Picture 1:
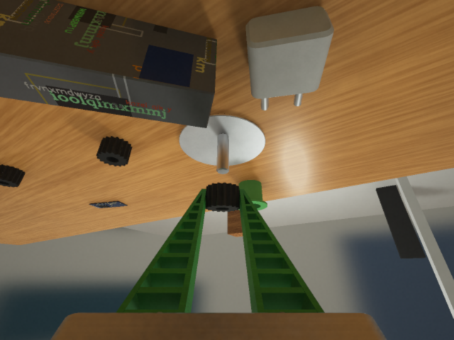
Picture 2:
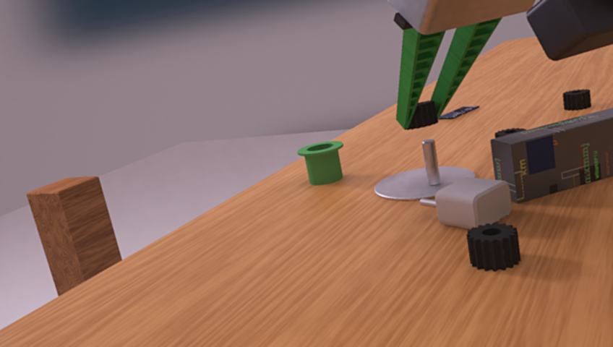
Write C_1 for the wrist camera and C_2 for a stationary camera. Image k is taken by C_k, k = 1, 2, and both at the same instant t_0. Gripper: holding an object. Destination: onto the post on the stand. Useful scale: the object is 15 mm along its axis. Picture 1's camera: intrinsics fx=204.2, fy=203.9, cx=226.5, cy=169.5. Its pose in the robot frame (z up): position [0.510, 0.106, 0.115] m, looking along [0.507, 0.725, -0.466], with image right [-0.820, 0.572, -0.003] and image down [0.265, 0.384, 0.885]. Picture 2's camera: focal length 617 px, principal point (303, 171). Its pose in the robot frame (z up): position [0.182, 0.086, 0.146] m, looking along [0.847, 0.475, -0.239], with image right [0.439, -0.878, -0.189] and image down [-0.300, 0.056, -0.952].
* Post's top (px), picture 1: (222, 171)
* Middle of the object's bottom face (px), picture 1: (222, 187)
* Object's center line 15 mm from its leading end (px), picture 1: (222, 208)
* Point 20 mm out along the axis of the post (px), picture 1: (222, 198)
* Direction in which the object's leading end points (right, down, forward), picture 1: [0.01, -0.93, 0.37]
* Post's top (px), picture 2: (428, 140)
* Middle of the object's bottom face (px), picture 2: (421, 125)
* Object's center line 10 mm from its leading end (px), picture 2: (418, 111)
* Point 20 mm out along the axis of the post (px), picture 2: (423, 112)
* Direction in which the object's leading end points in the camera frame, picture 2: [0.23, 0.96, 0.14]
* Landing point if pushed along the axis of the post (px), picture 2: (423, 140)
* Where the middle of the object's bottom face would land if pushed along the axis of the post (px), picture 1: (223, 174)
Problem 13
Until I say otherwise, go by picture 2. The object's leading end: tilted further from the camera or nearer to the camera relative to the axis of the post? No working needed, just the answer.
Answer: Nearer
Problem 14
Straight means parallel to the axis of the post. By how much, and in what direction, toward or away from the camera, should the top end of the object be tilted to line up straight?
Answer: 5° toward the camera
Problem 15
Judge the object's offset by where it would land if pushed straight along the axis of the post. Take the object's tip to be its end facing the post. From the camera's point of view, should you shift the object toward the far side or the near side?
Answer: The near side
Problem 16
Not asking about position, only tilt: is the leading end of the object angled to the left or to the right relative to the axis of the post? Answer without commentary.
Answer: Right
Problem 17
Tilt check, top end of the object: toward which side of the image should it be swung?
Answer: Right
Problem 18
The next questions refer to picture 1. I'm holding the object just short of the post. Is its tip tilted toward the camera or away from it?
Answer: Toward the camera.
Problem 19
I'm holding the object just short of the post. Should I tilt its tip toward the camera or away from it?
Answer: Away from the camera.
